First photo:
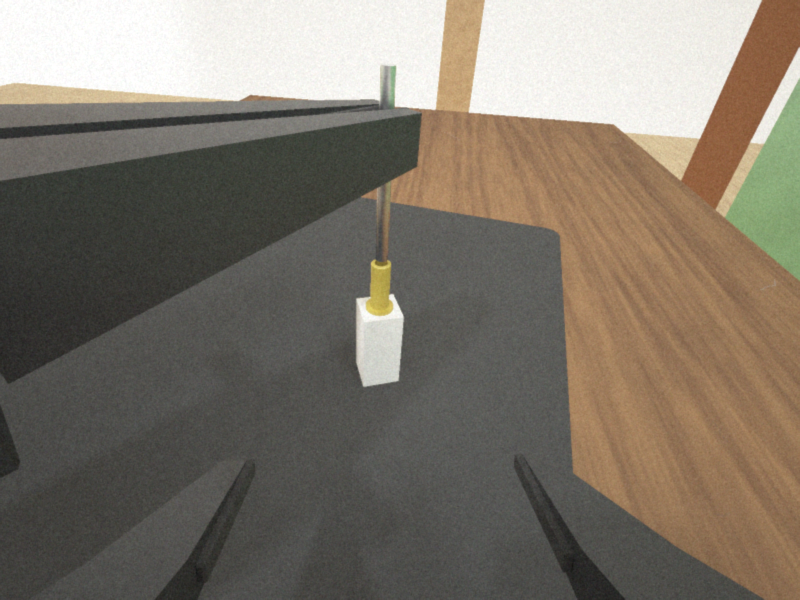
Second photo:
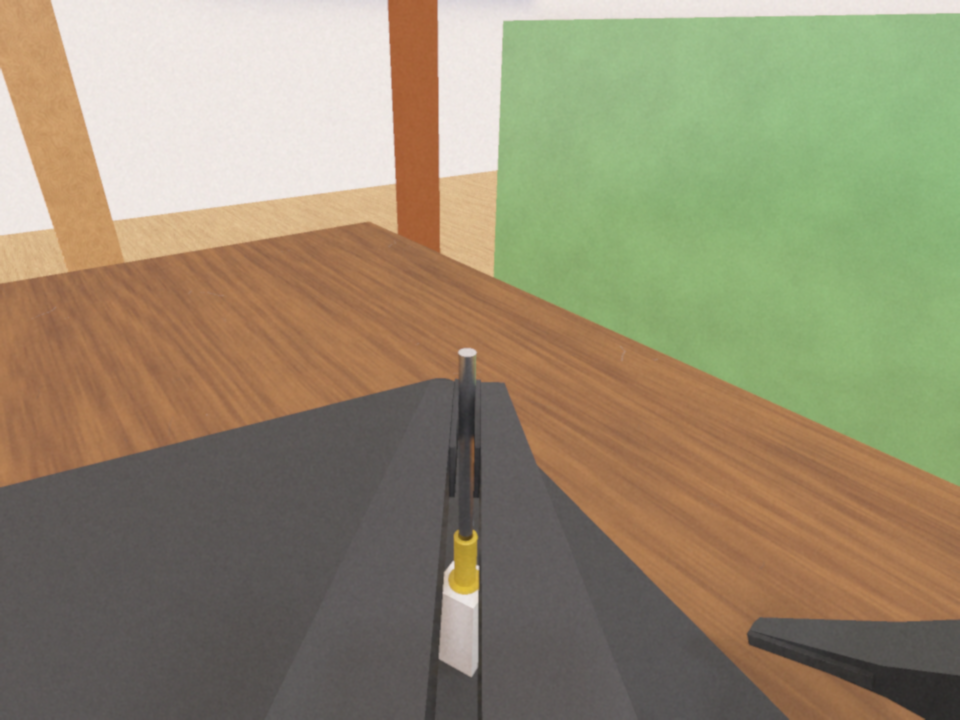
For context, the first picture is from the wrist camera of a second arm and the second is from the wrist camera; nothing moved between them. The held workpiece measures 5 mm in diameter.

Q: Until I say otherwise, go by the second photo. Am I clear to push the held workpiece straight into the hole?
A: Yes. It's lined up and straight, so slide it straight in.
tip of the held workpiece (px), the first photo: (381, 258)
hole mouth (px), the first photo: (381, 262)
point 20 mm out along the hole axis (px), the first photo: (383, 216)
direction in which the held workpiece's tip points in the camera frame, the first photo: [-0.05, 0.81, 0.58]
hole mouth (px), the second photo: (465, 535)
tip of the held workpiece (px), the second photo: (465, 531)
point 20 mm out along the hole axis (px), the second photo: (466, 490)
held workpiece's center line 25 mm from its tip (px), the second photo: (466, 473)
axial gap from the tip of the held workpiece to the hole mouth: 2 mm
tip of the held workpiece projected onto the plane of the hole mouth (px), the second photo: (465, 535)
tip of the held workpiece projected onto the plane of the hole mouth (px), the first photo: (381, 262)
